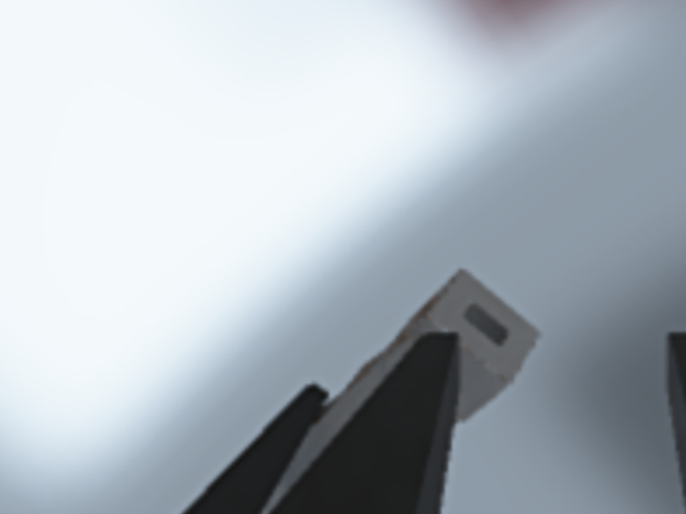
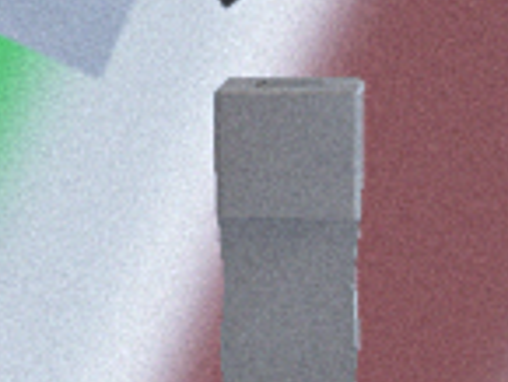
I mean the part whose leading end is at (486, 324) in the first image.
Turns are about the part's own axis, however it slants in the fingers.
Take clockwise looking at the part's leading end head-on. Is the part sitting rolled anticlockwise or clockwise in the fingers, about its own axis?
clockwise
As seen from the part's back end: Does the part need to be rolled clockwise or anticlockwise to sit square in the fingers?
clockwise
